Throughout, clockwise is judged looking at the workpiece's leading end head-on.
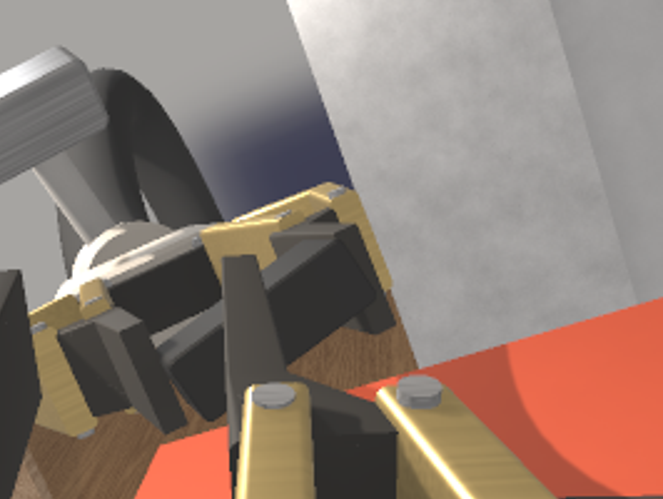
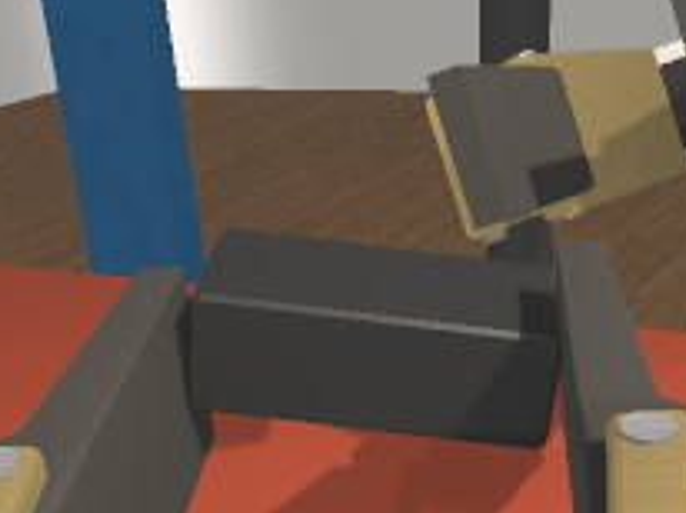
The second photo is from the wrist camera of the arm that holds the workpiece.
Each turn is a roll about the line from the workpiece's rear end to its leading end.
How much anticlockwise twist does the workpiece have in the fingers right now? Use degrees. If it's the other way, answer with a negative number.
12
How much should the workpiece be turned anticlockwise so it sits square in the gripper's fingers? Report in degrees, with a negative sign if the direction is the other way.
-12
